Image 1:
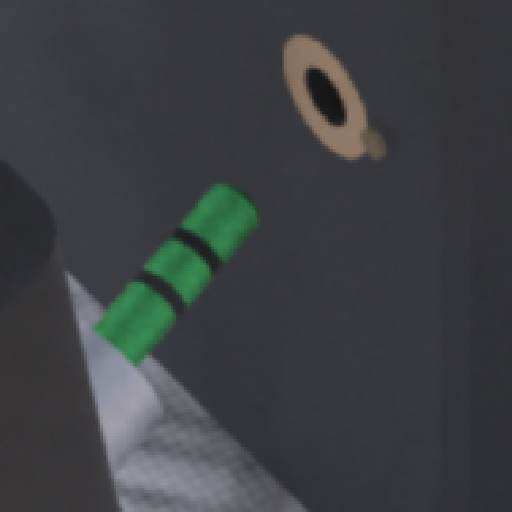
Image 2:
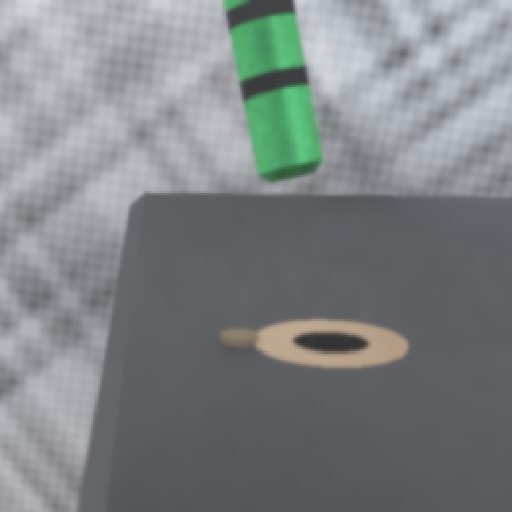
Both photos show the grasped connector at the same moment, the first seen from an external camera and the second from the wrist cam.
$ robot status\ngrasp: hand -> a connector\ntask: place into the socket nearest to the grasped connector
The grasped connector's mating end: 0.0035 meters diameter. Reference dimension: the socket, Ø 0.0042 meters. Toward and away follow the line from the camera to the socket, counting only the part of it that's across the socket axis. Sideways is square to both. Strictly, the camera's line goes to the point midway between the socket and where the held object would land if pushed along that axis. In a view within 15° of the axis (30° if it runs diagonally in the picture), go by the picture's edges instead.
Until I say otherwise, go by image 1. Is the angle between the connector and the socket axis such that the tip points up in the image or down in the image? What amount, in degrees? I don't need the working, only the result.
Up, 19°
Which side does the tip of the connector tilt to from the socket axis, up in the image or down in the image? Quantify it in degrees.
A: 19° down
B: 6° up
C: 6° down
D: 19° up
D
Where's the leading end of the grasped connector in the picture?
[241, 198]
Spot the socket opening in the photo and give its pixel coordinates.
[326, 96]
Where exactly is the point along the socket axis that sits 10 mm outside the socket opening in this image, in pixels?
[195, 168]
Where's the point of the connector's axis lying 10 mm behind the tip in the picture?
[139, 318]
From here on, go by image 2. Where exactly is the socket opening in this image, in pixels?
[330, 342]
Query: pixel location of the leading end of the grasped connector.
[292, 177]
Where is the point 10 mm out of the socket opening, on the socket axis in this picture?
[343, 151]
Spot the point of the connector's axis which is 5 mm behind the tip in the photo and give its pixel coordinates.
[273, 79]
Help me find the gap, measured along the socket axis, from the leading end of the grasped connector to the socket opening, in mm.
8.4 mm
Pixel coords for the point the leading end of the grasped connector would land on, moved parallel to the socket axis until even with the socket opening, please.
[284, 333]
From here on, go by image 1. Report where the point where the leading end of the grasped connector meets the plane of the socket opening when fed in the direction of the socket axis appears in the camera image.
[350, 137]
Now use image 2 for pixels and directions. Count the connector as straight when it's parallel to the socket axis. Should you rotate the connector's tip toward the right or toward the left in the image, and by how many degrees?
Toward the left, 15°
